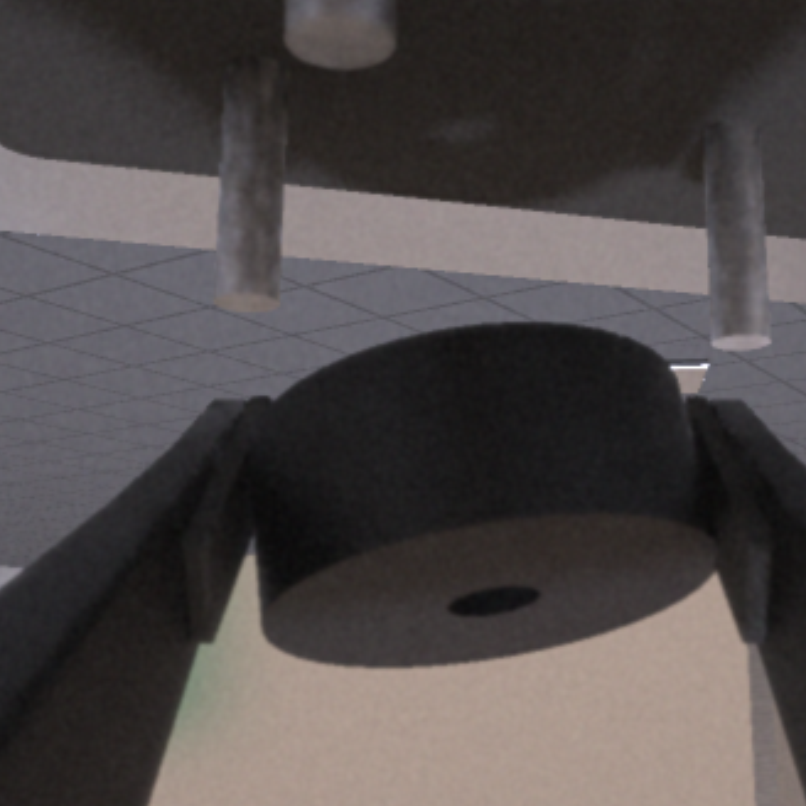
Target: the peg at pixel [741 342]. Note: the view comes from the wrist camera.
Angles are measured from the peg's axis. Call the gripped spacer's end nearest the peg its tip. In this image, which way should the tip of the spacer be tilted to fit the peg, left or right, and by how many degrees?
Right, 10 degrees
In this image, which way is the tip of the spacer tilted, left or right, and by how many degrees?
Left, 10 degrees
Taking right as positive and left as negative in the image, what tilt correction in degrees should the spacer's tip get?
10°
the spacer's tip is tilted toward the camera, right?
no
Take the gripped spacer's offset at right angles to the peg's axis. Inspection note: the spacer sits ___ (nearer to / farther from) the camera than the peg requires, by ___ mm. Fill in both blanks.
Nearer to, 25.0 mm
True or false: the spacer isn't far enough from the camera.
True
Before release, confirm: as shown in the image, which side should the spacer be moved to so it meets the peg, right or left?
Right
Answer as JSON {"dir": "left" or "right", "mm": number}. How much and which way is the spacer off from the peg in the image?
{"dir": "left", "mm": 29.7}
